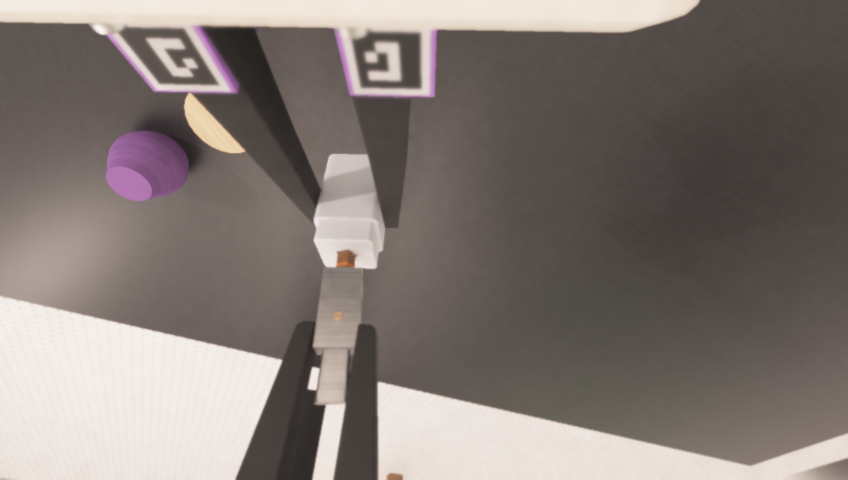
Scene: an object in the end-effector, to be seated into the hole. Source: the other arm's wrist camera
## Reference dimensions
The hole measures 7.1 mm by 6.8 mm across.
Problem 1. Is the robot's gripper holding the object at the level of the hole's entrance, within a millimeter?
yes
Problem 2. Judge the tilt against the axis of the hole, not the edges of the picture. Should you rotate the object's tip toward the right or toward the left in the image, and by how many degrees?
Toward the right, 3°
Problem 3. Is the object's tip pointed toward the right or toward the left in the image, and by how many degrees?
Toward the left, 3°
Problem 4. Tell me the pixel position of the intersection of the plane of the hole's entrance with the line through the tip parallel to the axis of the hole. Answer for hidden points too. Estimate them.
[346, 253]
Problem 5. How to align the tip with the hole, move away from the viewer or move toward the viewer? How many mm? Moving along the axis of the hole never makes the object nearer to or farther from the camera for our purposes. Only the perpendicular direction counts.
1.3 mm away
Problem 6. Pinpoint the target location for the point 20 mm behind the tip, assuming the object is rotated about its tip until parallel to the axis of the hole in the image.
[336, 310]
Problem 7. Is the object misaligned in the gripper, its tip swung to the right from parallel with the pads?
no
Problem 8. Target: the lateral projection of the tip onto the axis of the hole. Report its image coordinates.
[346, 256]
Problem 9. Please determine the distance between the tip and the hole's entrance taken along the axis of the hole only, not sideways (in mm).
0.6
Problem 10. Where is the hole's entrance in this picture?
[346, 255]
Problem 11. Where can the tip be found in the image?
[346, 254]
